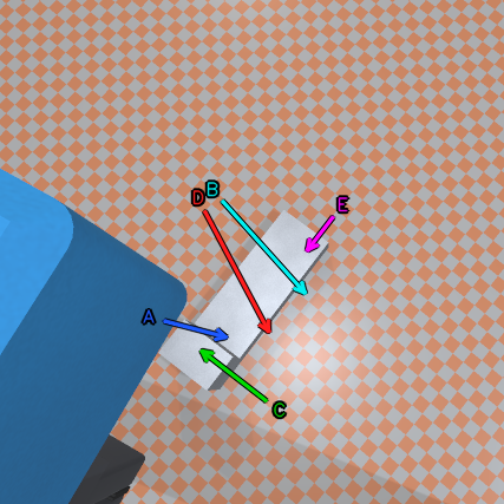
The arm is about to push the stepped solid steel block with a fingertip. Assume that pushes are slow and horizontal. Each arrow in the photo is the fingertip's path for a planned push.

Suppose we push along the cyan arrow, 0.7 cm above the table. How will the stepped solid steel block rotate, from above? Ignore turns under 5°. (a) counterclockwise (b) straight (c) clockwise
c
